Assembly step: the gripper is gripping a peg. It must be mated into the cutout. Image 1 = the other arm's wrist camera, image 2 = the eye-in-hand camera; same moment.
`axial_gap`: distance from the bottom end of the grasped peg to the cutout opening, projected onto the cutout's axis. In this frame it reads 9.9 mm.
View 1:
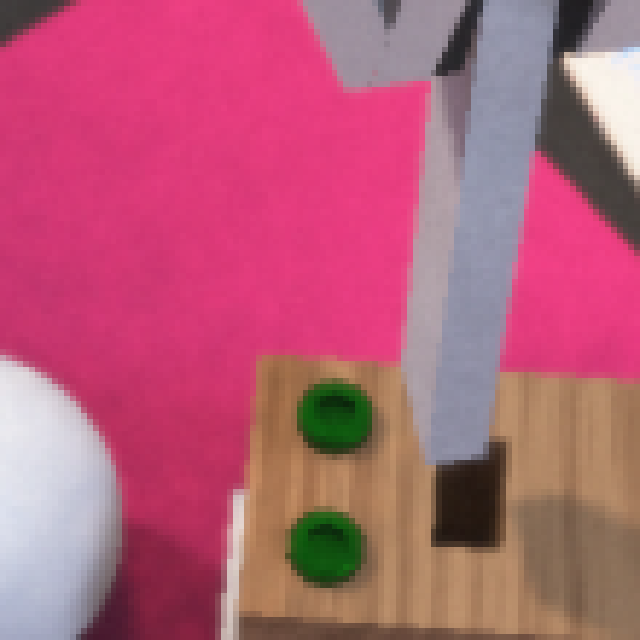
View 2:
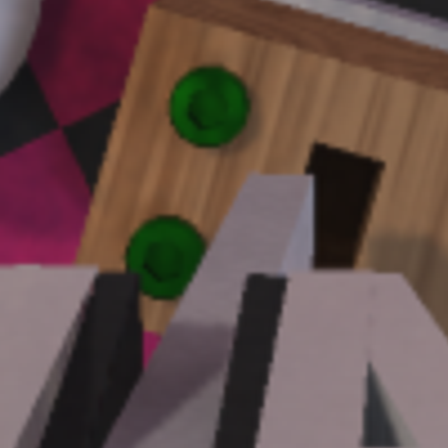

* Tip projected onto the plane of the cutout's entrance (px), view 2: (291, 203)
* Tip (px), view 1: (442, 410)
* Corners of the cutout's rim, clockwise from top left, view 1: (437, 434), (509, 440), (504, 551), (430, 545)
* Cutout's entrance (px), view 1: (470, 492)

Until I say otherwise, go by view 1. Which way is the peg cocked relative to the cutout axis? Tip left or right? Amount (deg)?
Right, 1 deg
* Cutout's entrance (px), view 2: (331, 215)

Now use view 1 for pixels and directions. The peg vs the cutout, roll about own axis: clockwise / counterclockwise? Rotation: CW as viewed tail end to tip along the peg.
Counterclockwise

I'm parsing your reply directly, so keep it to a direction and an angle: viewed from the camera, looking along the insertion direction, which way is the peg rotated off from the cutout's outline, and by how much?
counterclockwise 15°
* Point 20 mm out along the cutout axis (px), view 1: (501, 325)
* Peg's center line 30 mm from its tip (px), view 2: (221, 388)
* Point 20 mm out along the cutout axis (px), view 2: (314, 293)
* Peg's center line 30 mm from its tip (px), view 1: (481, 117)
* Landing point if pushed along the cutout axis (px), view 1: (430, 489)
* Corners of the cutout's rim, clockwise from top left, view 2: (313, 140), (386, 161), (349, 290), (276, 268)
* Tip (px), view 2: (280, 237)
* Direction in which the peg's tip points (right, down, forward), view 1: [0.00, 0.36, 0.93]
